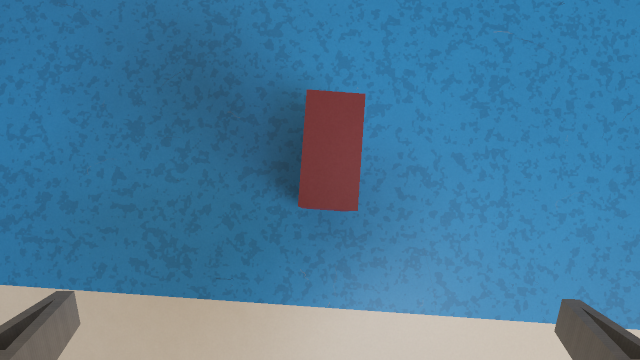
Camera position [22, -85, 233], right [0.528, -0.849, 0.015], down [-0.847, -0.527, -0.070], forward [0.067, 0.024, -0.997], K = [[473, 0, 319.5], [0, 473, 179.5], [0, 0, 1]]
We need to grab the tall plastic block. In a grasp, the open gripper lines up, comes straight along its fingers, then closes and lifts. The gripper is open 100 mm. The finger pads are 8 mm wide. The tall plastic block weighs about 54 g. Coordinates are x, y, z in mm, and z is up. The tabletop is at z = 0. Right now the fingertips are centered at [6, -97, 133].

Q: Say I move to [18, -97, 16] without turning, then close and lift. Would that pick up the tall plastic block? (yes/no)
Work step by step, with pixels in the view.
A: Open fingertips: [220, 232] and [439, 236]
Their height above the table: 16 mm
Way in: clear.
Between the pads: nothing. They close 8 mm to the side of it.
Answer: no

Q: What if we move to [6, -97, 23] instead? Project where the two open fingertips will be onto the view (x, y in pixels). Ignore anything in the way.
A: [202, 257] and [429, 261]

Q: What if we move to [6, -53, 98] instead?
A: [9, 199] and [361, 206]

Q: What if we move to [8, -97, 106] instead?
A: [133, 280] and [509, 286]

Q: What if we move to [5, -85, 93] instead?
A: [110, 259] and [451, 265]

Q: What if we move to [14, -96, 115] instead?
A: [129, 263] and [533, 269]
